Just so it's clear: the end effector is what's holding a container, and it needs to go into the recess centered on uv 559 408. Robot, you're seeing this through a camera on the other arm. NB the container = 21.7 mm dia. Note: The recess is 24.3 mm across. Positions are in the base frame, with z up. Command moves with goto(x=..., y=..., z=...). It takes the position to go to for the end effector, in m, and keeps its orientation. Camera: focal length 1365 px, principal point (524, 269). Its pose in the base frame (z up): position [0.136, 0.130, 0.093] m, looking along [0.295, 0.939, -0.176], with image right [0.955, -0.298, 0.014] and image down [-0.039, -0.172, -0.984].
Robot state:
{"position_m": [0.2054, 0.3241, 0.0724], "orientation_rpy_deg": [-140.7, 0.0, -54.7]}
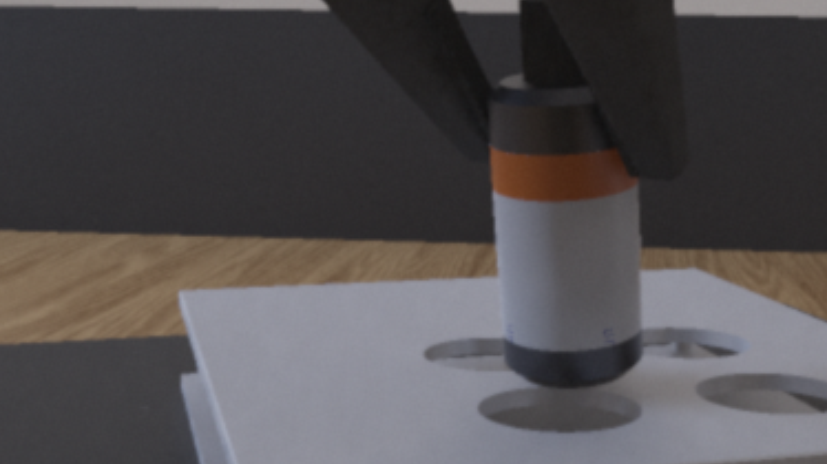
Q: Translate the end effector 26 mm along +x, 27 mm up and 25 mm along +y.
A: goto(x=0.2314, y=0.3491, z=0.0994)
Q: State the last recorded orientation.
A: [-140.7, 0.0, -54.7]
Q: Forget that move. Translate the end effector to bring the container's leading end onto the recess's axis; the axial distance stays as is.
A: goto(x=0.1989, y=0.3117, z=0.0724)
